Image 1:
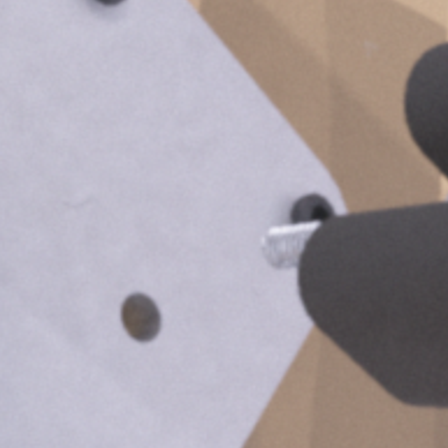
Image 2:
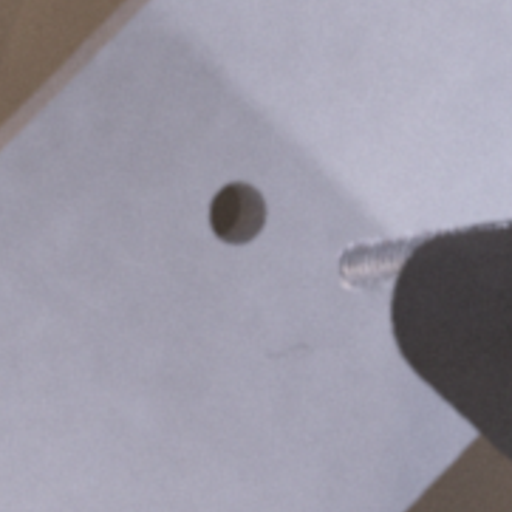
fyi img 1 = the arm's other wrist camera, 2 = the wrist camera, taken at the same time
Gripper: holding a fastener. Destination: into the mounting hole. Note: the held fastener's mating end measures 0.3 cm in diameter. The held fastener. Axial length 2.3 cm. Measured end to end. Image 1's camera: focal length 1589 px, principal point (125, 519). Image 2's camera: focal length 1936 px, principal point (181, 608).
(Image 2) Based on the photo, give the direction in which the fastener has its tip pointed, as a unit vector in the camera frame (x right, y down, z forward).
[-0.50, -0.09, 0.86]
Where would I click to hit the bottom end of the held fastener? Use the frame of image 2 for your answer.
(354, 266)
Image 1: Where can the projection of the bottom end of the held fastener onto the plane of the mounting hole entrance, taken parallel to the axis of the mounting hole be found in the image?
(134, 300)
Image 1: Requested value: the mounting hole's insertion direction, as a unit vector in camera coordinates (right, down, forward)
[-0.60, 0.11, 0.79]
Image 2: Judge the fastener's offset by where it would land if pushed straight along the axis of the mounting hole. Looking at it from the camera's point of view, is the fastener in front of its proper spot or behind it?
behind
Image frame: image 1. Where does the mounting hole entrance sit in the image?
(141, 317)
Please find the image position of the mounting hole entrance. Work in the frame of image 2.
(237, 213)
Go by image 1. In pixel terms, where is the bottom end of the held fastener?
(276, 248)
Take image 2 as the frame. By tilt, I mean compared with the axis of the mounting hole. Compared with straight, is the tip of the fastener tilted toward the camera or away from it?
The tip is tilted 6° toward the camera.
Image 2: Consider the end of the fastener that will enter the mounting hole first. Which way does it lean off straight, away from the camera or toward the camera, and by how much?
Toward the camera, 6°
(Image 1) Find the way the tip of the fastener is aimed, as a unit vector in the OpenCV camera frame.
[-0.50, -0.09, 0.86]
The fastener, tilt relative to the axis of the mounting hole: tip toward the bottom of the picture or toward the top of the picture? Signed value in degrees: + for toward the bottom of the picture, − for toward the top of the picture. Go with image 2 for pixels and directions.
+12
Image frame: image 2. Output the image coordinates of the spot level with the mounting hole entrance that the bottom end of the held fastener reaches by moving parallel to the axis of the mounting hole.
(243, 235)
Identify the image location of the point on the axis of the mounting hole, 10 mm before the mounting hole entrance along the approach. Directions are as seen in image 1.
(223, 289)
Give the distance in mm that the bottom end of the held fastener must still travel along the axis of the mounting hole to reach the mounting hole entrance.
17 mm
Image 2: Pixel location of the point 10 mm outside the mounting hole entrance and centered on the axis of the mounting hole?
(301, 229)
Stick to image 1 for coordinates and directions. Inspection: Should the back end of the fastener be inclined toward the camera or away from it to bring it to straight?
The back end should be inclined 11° away from the camera.
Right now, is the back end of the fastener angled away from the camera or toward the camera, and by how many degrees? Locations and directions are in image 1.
Toward the camera, 11 degrees
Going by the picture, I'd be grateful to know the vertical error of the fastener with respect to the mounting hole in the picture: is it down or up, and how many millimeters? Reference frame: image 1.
Up, 1 mm
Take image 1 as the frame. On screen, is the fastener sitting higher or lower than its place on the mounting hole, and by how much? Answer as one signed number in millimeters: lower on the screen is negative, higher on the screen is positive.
+1 mm
